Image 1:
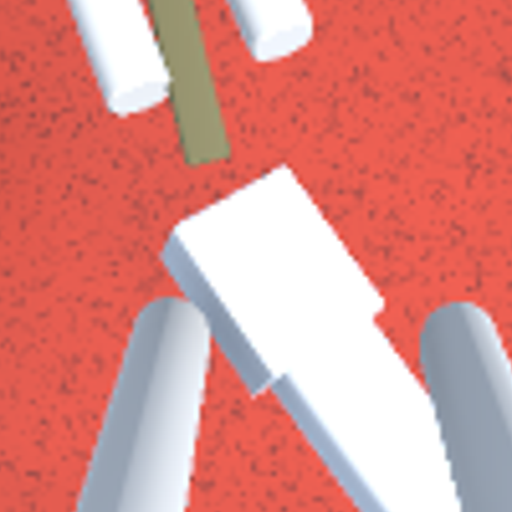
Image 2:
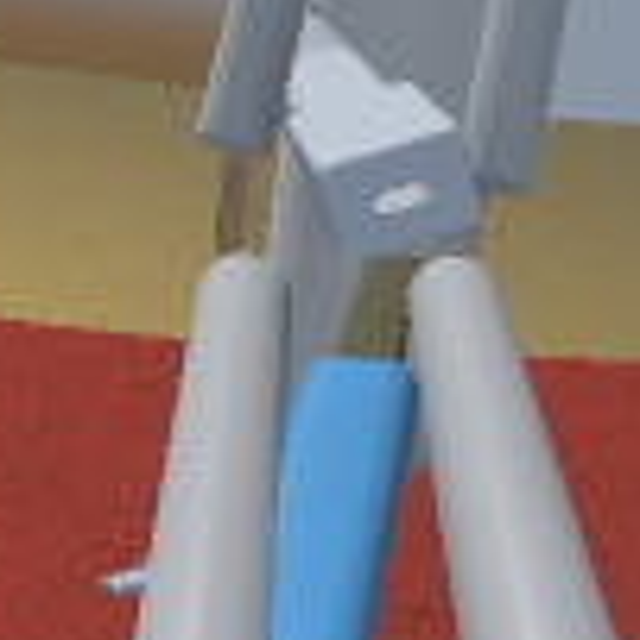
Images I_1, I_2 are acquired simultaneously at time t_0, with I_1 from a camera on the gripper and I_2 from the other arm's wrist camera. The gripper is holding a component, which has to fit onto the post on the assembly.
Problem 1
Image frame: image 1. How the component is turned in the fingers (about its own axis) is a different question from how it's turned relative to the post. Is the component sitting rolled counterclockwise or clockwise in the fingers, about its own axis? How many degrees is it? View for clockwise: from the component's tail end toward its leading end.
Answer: clockwise, 16 degrees

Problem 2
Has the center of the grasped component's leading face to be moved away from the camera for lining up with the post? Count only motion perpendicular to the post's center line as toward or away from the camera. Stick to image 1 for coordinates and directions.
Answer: yes

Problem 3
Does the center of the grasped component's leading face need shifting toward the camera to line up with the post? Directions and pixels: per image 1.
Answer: no

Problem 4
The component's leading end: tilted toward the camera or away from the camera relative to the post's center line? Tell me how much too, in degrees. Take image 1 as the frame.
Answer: toward, 1 degree

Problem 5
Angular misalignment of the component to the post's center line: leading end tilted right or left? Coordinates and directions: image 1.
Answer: left

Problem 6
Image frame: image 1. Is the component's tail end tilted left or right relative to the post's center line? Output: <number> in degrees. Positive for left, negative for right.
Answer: -19

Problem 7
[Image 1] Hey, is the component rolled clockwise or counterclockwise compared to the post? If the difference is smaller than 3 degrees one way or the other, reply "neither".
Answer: clockwise

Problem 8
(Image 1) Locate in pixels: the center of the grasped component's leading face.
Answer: (221, 211)

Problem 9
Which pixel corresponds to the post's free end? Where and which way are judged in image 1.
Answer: (208, 161)

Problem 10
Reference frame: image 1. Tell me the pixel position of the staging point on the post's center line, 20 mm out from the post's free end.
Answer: (254, 338)

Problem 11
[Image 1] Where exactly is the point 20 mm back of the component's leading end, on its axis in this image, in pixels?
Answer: (331, 369)

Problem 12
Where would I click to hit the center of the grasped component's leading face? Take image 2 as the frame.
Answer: (403, 197)

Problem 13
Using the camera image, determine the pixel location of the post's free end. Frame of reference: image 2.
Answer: (394, 261)

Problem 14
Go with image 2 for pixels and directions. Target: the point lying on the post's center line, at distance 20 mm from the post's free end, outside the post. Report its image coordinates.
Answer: (413, 191)

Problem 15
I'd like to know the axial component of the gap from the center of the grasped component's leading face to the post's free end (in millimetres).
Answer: 7 mm

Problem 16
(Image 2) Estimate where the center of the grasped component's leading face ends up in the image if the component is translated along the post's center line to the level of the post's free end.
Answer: (396, 221)

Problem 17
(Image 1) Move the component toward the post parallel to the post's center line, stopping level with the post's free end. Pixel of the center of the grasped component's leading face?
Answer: (206, 152)
